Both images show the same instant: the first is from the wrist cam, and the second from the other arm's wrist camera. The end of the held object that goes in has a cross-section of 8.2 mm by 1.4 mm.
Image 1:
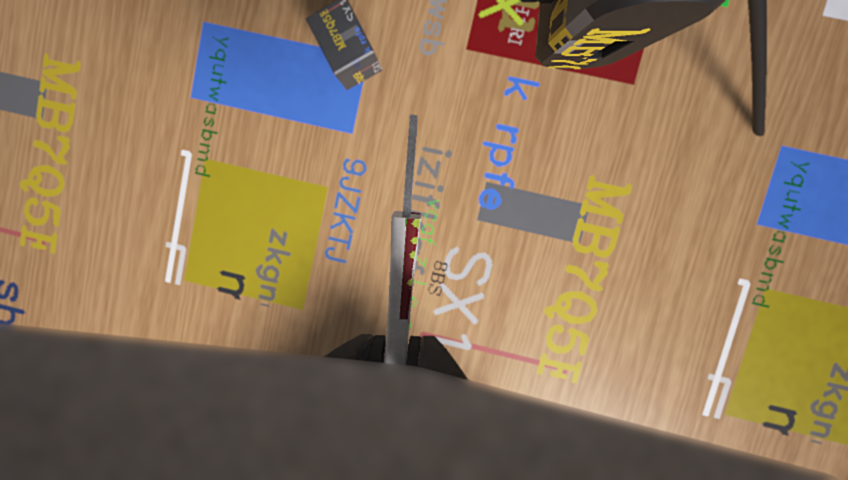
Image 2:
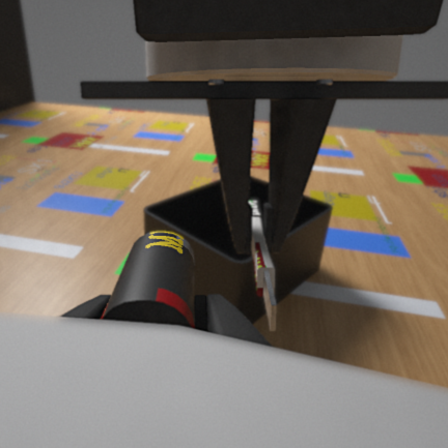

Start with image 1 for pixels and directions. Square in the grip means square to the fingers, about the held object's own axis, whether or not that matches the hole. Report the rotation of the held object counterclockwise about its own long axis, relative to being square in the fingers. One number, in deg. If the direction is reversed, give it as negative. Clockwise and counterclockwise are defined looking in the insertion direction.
-3
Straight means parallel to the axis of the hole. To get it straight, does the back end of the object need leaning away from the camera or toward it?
Away from the camera
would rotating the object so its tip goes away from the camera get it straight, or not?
no
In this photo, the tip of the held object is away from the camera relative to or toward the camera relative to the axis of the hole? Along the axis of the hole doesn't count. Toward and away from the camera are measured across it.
Away
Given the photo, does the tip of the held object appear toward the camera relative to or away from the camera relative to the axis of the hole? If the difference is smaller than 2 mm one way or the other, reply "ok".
Away
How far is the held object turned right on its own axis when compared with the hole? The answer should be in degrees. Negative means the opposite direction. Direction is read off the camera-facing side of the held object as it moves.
2
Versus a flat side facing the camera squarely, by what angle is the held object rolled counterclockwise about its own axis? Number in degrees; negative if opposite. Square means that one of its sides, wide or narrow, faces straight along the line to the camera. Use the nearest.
1
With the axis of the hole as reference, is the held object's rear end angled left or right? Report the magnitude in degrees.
Left, 3 deg
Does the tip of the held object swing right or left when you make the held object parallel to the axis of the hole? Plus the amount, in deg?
Left, 3 deg
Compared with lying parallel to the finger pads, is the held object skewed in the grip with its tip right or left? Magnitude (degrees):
Right, 4 deg
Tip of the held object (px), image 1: (414, 118)
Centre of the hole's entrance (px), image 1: (608, 50)
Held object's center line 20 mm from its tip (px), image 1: (405, 227)
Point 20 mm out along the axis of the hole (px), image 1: (590, 187)
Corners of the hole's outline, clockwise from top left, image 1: (587, 58), (615, 41), (632, 41), (601, 58)
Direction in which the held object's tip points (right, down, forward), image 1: [0.08, -0.98, -0.19]
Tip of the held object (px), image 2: (273, 318)
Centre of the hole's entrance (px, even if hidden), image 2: (156, 307)
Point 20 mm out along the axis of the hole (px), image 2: (163, 268)
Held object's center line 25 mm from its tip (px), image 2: (263, 269)
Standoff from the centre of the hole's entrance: 9 mm
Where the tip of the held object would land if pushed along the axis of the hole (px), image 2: (281, 340)
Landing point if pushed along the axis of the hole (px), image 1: (414, 64)
